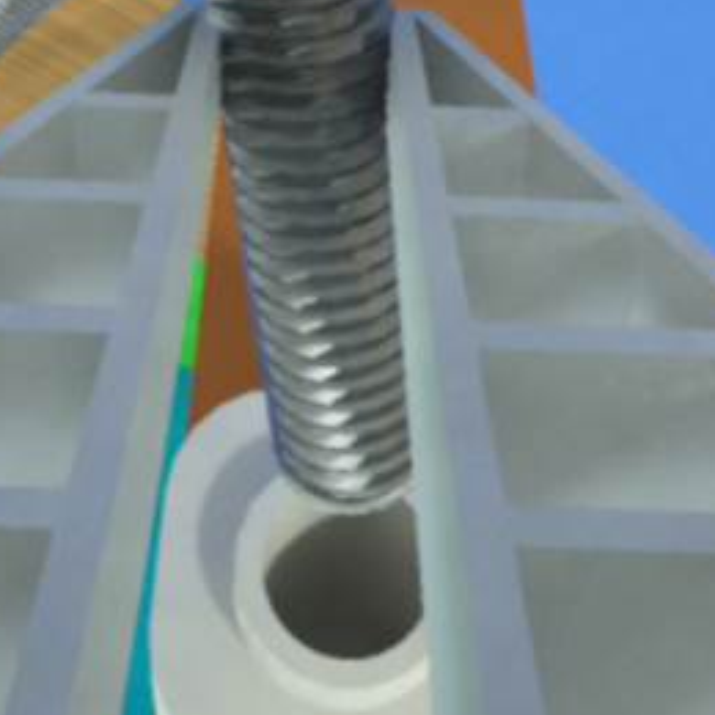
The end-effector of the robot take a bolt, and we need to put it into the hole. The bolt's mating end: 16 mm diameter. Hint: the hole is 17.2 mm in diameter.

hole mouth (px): (348, 562)
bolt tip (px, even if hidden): (355, 449)
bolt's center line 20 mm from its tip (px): (334, 282)
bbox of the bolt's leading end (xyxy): [281, 392, 430, 512]
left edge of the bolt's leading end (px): (282, 448)
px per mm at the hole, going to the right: 10.2
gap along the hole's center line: 10.9 mm
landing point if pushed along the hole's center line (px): (350, 501)

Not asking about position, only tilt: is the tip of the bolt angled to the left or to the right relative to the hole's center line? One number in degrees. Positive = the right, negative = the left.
+10.4

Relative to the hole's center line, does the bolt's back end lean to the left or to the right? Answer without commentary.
left

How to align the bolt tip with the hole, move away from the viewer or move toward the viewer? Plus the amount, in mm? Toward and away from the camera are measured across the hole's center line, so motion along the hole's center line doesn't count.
toward, 5.8 mm

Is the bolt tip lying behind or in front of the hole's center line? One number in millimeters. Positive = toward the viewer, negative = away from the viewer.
-5.8

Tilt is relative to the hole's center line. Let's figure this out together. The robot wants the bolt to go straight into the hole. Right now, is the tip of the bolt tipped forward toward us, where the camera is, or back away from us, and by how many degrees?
Forward toward us, 16.3 degrees.

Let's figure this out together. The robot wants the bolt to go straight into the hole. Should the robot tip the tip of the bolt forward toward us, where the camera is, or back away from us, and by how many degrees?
Back away from us, 16.3 degrees.
